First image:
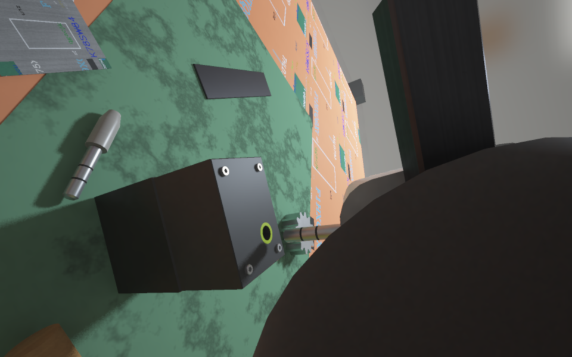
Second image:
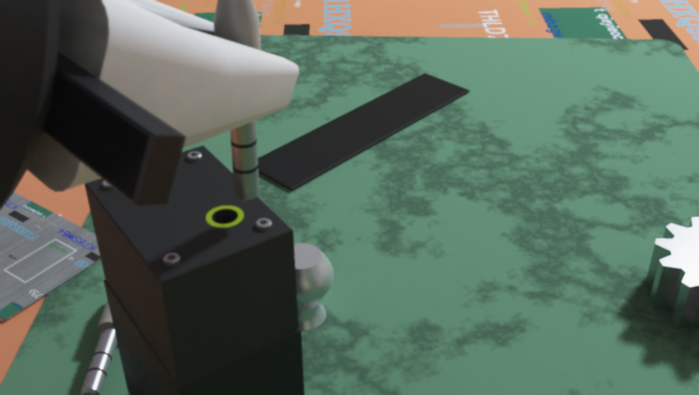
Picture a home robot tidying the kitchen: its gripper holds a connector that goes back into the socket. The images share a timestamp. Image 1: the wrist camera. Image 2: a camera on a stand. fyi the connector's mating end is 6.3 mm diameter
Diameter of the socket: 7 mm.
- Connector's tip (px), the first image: [285, 235]
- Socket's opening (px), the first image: [266, 232]
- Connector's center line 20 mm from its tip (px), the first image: [325, 232]
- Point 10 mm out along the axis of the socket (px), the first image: [285, 230]
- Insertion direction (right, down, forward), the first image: [-0.87, 0.21, 0.45]
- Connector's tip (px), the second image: [247, 196]
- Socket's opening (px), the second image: [224, 216]
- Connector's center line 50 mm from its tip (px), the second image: [235, 13]
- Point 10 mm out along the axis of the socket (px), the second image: [221, 184]
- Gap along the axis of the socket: 6.5 mm
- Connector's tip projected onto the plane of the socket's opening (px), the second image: [248, 216]
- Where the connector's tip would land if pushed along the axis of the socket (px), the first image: [273, 237]
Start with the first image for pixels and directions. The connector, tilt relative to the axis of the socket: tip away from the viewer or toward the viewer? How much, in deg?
Toward, 1°
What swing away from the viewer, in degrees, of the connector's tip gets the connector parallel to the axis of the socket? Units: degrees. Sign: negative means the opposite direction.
1
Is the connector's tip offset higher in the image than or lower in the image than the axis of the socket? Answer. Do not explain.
Lower
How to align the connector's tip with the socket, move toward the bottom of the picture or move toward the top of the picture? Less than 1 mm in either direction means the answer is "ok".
Up
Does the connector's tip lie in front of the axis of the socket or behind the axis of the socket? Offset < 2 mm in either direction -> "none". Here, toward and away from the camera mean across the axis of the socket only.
Behind
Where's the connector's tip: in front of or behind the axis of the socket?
Behind
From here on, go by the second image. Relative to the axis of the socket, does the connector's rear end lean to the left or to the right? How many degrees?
Right, 1°
